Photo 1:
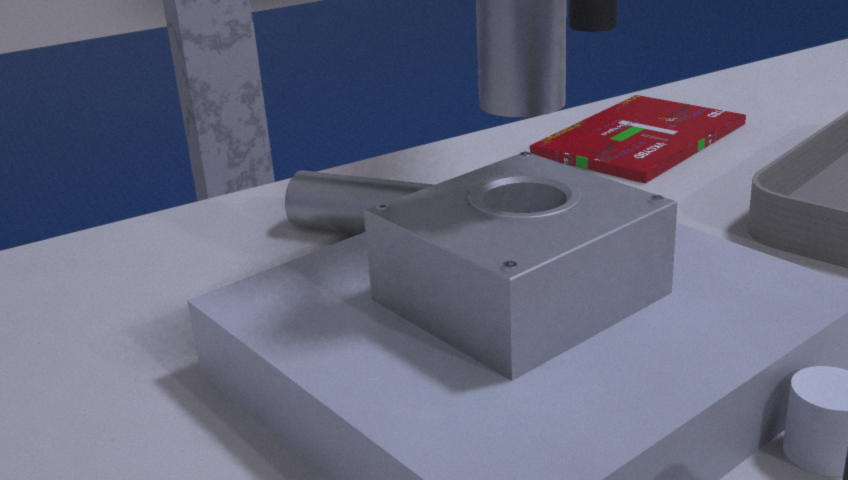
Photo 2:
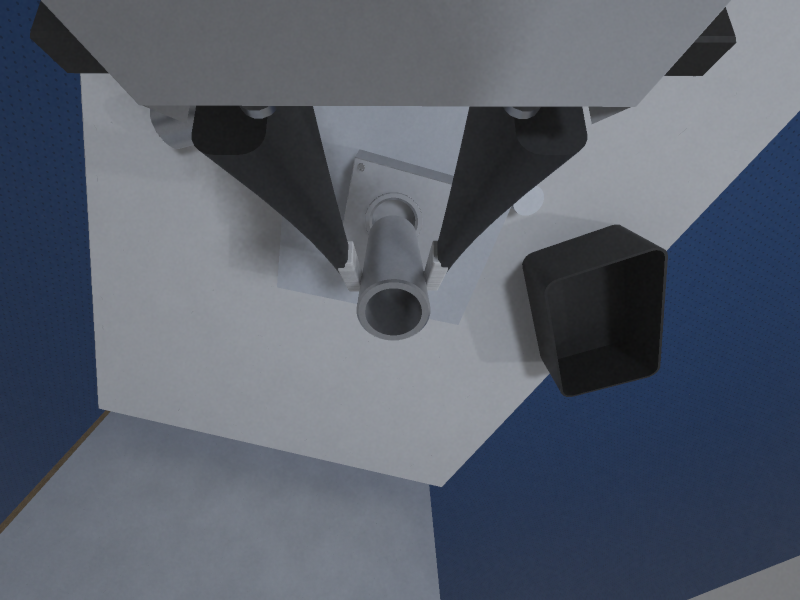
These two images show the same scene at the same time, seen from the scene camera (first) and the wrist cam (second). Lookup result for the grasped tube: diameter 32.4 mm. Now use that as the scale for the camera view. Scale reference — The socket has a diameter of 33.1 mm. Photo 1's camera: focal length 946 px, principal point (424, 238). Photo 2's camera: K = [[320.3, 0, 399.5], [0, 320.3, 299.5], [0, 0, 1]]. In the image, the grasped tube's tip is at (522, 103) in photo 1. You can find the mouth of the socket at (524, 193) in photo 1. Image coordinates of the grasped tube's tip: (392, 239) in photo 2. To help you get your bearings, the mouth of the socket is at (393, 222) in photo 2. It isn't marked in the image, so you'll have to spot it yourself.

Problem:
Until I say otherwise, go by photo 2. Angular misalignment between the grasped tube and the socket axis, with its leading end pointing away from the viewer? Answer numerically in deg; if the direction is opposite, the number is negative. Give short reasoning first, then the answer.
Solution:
Leading end at (392, 239)
50 mm back along its center line: (393, 274)
If it were straight, that would be at (393, 274)
The difference has a component of 0.0 px toward the viewer
At about 1.68 px/mm, that's 0.0 / 1.68 = 0.0 mm
Its tail end leans asin(0.0 / 50) = 0° that way
So: 0
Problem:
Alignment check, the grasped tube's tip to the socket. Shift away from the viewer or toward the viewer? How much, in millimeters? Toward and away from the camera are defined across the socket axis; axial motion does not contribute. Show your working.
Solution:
Photo 2: leading end at (392, 239), socket at (393, 222)
Photo 1: leading end at (522, 103), socket at (524, 193)
Let g be the gap along the axis, d the offset away from photo 2's camera, and s the offset to the right in photo 2
s ≈ -0.8 mm
In photo 2 it looks 10.9 mm out along the axis: 0.32 g + 0.95 d = 10.9
In photo 1 it looks 34.0 mm out along the axis: 0.92 g - 0.34 d - 0.2 s = 34.0
Solving: g = 36.5 mm, d = -0.8 mm
So: away, 0.8 mm
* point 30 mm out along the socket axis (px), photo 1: (523, 120)
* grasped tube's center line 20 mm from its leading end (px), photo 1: (521, 51)
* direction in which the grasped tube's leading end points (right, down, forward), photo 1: [0.06, 0.90, 0.43]
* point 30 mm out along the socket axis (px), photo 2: (393, 236)
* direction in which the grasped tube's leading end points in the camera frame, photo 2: [-0.02, -0.53, 0.85]
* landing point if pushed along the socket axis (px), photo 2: (392, 221)
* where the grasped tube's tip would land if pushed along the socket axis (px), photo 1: (523, 192)
